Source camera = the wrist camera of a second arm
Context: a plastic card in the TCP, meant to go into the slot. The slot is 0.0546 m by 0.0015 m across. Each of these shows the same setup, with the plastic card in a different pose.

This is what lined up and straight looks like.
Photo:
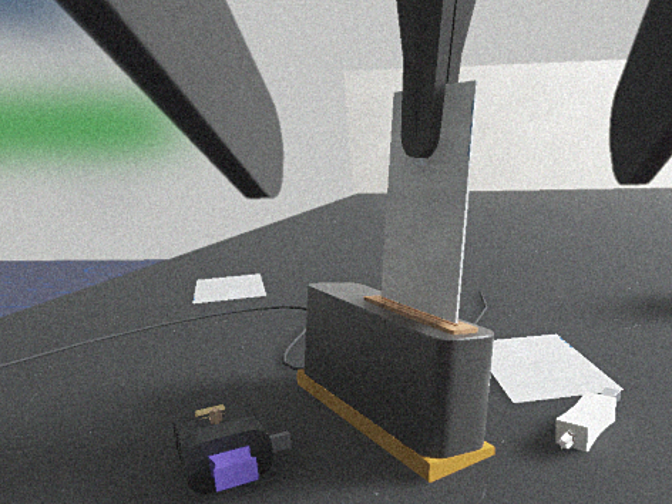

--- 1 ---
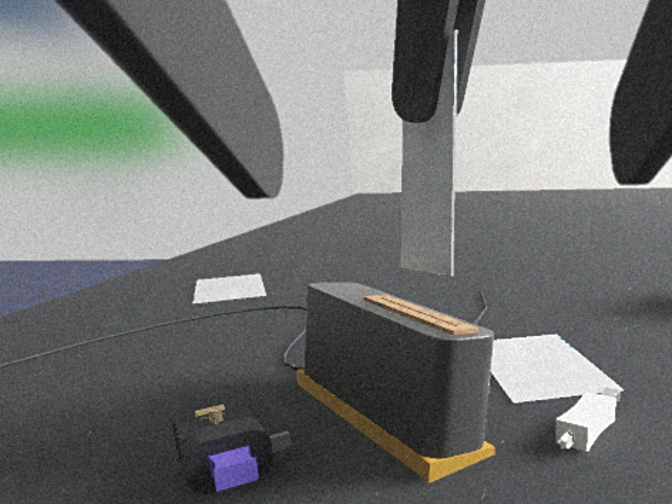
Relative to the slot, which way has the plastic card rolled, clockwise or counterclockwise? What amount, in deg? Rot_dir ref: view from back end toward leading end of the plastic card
clockwise, 13°
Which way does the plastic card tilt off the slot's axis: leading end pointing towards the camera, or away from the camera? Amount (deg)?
towards, 5°
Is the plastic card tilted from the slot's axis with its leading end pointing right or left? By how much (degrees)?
right, 4°
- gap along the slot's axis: 15.8 mm

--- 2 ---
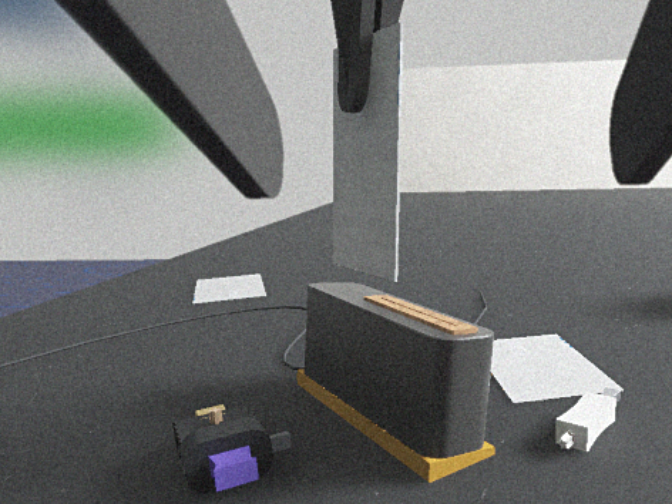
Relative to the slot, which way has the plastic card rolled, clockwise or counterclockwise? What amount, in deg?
clockwise, 3°
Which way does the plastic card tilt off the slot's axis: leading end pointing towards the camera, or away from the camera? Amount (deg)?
0°
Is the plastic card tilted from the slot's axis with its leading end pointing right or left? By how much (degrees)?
right, 3°
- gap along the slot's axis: 14.8 mm

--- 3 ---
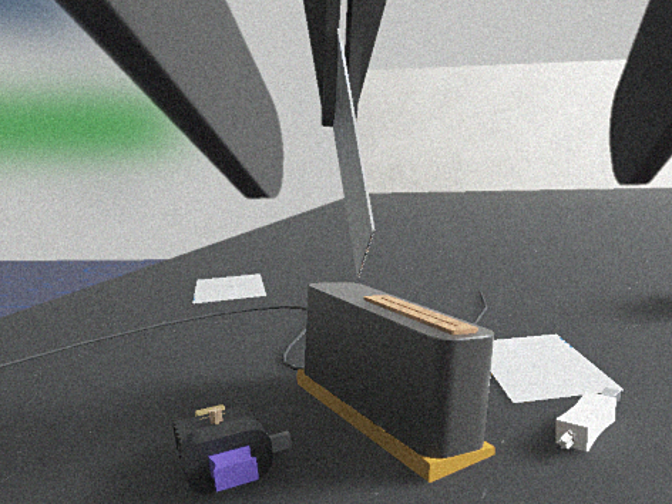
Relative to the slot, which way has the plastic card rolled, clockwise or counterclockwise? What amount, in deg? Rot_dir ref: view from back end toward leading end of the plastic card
clockwise, 21°
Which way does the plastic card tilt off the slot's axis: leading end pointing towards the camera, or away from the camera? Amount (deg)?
towards, 26°
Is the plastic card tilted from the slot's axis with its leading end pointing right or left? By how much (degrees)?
right, 13°
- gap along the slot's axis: 20.0 mm
